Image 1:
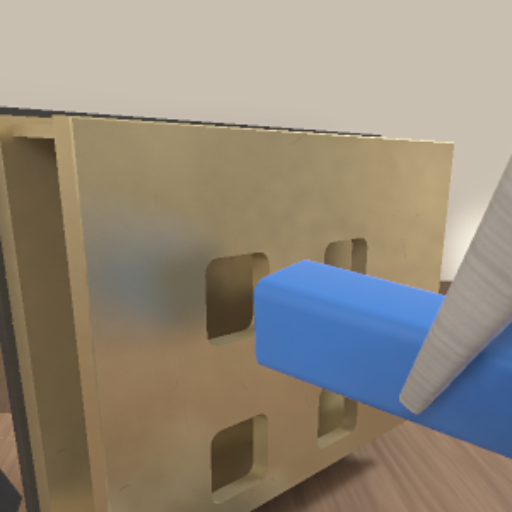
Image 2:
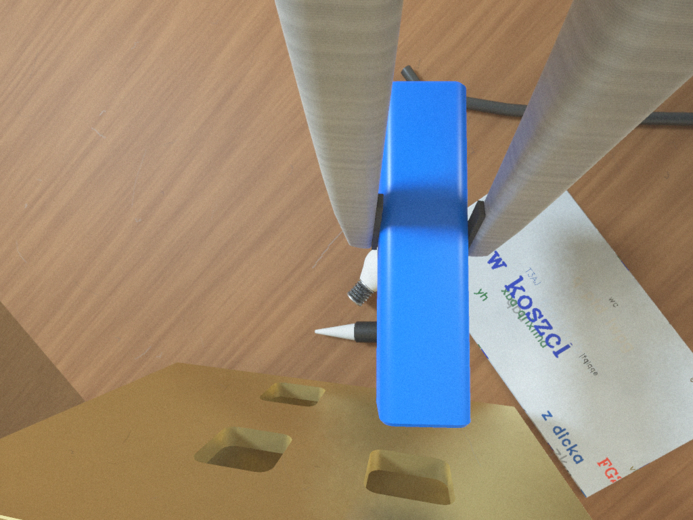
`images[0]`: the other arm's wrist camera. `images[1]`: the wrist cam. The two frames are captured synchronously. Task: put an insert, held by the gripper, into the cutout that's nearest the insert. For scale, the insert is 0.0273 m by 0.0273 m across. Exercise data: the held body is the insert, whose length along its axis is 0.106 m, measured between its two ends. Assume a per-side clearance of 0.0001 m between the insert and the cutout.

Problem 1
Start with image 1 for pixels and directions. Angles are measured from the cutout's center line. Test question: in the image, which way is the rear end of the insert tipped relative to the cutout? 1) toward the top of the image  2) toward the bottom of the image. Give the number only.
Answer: 2
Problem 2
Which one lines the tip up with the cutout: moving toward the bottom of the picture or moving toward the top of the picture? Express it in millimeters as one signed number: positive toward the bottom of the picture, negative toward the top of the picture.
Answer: -1
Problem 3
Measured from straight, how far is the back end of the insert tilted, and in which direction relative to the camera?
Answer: 6°, away from the camera
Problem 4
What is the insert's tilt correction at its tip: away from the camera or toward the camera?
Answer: The tip needs 6° away from the camera.
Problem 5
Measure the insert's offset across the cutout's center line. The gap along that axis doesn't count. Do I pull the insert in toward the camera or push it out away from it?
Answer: Push it out away from the camera, 2 mm.
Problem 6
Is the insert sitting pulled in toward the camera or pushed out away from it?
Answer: Pulled in toward the camera, 2 mm.
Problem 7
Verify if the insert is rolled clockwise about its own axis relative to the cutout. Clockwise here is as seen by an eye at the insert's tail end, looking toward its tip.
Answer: no
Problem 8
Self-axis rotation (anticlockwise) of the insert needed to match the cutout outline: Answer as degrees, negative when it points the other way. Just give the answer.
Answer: -8
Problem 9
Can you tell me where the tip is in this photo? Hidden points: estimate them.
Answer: (281, 311)
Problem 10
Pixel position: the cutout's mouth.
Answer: (239, 298)
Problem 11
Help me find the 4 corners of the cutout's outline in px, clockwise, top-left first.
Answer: (204, 260), (269, 250), (268, 332), (207, 349)
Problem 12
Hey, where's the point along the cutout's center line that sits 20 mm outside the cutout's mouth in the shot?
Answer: (286, 310)
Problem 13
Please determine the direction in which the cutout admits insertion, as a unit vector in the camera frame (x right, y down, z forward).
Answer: [-0.79, -0.25, 0.56]
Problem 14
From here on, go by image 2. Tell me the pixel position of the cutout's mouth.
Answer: (408, 474)
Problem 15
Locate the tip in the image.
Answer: (419, 414)
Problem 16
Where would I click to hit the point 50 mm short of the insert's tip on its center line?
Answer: (419, 260)
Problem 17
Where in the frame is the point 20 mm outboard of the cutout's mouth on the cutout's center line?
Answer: (413, 413)
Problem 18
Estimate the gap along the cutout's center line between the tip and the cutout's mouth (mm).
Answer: 20 mm
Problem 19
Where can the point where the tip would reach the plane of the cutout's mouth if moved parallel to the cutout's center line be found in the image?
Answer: (415, 475)
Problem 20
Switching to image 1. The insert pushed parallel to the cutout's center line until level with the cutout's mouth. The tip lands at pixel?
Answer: (234, 299)
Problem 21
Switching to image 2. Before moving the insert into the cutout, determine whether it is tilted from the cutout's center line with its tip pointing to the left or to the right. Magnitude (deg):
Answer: right, 5°
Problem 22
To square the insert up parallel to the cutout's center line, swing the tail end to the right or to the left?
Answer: right
